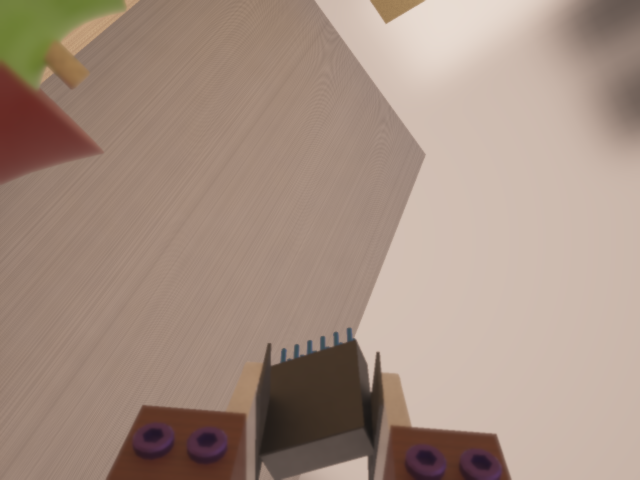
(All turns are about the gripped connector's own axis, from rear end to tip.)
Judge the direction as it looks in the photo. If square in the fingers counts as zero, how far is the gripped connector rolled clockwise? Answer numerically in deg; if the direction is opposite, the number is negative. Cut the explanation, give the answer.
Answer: -25
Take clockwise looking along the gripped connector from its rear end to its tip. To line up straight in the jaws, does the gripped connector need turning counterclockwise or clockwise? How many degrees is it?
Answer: Clockwise, 25 deg
